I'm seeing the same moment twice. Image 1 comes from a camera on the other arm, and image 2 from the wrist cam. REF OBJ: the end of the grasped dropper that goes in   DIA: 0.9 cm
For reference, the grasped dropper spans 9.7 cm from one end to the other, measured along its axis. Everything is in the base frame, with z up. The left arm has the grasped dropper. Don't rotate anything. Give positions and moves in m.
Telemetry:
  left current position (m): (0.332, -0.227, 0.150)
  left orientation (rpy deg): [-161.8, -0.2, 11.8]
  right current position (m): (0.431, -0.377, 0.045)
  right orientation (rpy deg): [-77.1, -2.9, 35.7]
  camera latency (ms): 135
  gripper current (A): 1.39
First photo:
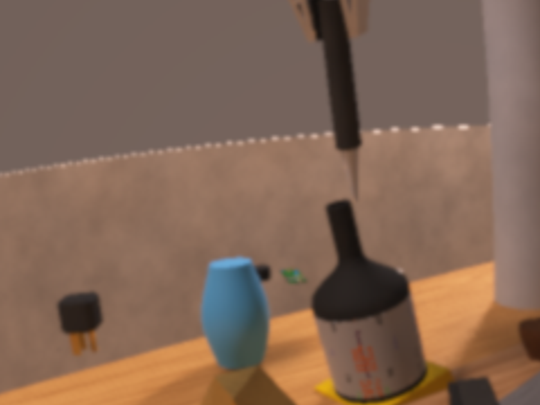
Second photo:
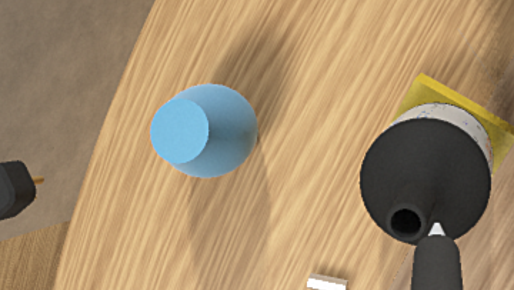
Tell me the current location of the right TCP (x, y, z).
(0.431, -0.377, 0.045)
